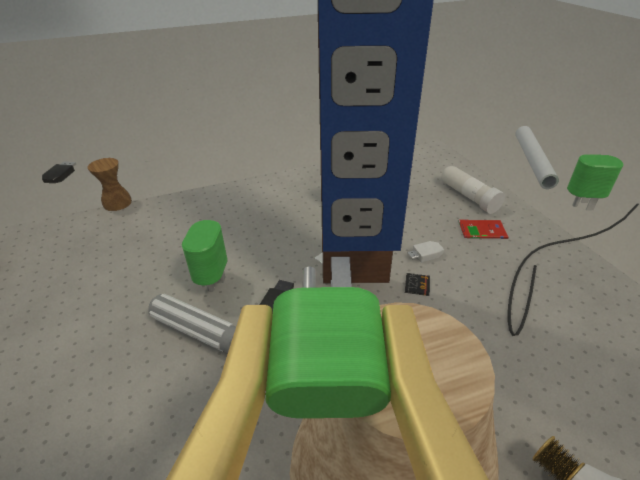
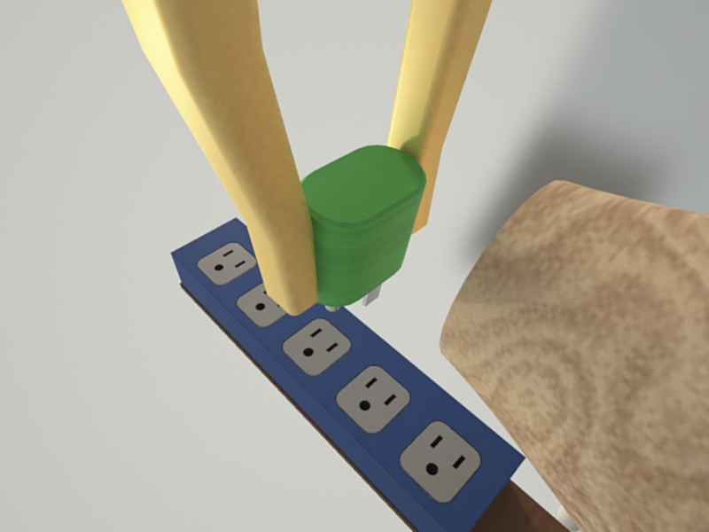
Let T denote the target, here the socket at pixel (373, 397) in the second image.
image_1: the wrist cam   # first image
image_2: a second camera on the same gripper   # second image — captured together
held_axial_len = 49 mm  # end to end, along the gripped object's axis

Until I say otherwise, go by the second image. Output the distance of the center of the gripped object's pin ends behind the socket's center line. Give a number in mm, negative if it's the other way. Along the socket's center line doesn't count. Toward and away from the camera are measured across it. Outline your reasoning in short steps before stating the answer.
The second image: tip at [345, 296], socket at [373, 397]
The first image: tip at [325, 269], socket at [359, 155]
Let g be the gap along the axis, d the offset away from the second image's camera, and s the offset to the right in the second image
s ≈ -13.4 mm
In the second image it looks 30.6 mm out along the axis: 0.47 g + 0.88 d + 0.05 s = 30.6
In the first image it looks 38.6 mm out along the axis: 0.47 g - 0.47 d + 0.74 s = 38.6
Solving: g = 90.5 mm, d = -12.8 mm
Final answer: -12.8
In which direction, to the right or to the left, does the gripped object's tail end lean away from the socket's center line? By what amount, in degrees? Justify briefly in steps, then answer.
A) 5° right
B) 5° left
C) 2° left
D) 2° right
Tip at [345, 296]
30 mm back along its center line: [355, 234]
If it were straight, that would be at [346, 229]
The difference has a component of 9.4 px to the right
At about 3.56 px/mm, that's 9.4 / 3.56 = 2.6 mm
Its tail end leans asin(2.6 / 30) = 5° that way, so its tip points to the left
Final answer: A
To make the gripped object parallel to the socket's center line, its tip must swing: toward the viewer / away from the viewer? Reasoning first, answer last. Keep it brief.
Tip at [345, 296]
30 mm back along its center line: [355, 234]
If it were straight, that would be at [346, 229]
The difference has a component of 4.4 px toward the viewer
At about 2.42 px/mm, that's 4.4 / 2.42 = 1.8 mm
Its tail end leans asin(1.8 / 30) = 3° that way, so its tip points away from the viewer
Final answer: Toward
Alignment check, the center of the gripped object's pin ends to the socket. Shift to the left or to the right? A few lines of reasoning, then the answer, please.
Tip at [345, 296], socket at [373, 397]
Gap along the axis ≈ 90.2 mm
Pushed straight in, it lands at [343, 419]
Its miss has a component of 28.1 px to the left
Scale that way ≈ 2.1 px/mm
Offset = 28.1 / 2.1 = 13.4 mm
Final answer: Right
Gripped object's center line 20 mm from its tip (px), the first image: [326, 315]
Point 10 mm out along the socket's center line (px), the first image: [361, 165]
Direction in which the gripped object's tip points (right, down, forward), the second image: [-0.10, 0.63, 0.77]
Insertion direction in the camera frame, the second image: [-0.02, 0.68, 0.73]
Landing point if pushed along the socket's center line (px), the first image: [325, 153]
